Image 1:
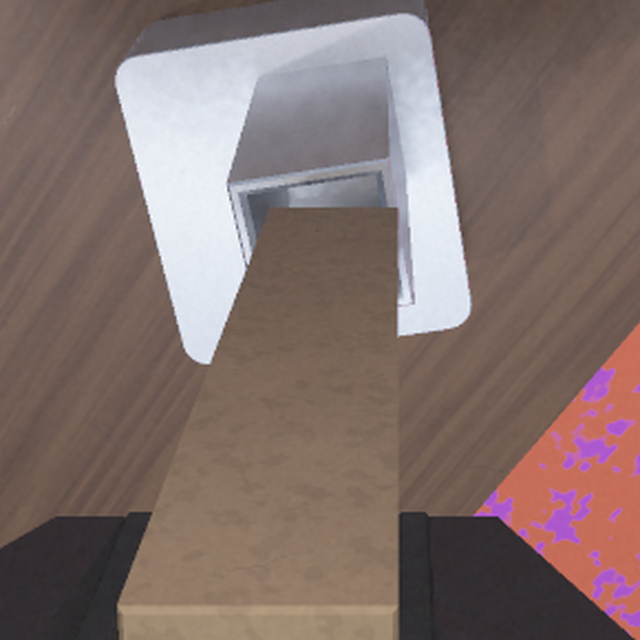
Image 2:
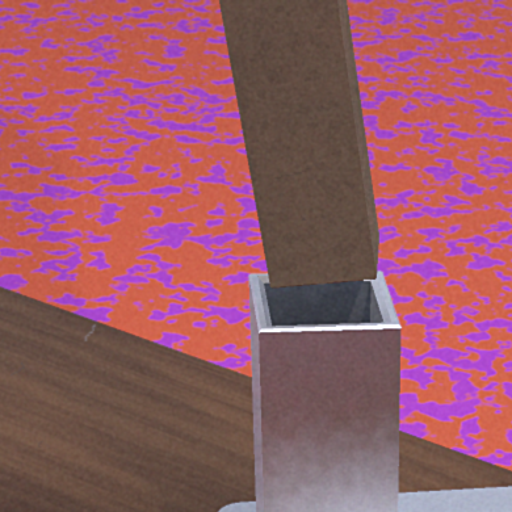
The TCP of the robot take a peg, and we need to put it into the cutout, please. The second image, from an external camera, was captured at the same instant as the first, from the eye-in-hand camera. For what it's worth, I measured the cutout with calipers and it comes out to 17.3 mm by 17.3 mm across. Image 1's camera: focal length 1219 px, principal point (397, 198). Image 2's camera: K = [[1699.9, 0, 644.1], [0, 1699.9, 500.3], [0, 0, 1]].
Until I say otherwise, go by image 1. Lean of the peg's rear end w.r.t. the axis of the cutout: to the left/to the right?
Left

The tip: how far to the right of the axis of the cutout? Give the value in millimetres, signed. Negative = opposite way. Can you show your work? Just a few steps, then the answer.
Tip at (334, 267), cutout at (322, 246)
Gap along the axis ≈ 5.3 mm
Pushed straight in, it lands at (336, 249)
Its miss has a component of 13.7 px to the right
Scale that way ≈ 7.48 px/mm
Offset = 13.7 / 7.48 = 1.8 mm
Answer: 1.8

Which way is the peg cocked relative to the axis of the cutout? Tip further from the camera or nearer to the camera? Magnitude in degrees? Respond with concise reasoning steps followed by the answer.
Tip at (334, 267)
50 mm back along its center line: (307, 439)
If it were straight, that would be at (318, 504)
The difference has a component of 61.6 px nearer to the camera
At about 9.18 px/mm, that's 61.6 / 9.18 = 6.7 mm
Its rear end leans asin(6.7 / 50) = 8° that way, so its tip points further from the camera
Answer: Further, 8°

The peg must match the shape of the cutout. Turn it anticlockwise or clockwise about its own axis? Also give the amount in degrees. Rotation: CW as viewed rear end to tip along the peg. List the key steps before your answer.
Across its tip, its midline runs from (271, 267) to (397, 267)
Matched to the cutout, that would run from (272, 276) to (397, 257)
So it's rolled about 9° clockwise
Answer: Anticlockwise, 9°
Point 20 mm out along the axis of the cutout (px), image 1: (316, 317)
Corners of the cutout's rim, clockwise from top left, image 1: (245, 197), (375, 177), (396, 293), (271, 312)
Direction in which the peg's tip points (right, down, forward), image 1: [0.00, -0.26, 0.97]
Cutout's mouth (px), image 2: (323, 298)
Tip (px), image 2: (326, 263)
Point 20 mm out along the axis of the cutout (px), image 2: (322, 178)
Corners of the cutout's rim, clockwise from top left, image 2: (263, 278), (370, 275), (385, 319), (272, 323)
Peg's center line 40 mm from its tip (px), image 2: (286, 11)
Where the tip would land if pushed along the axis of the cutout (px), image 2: (327, 294)
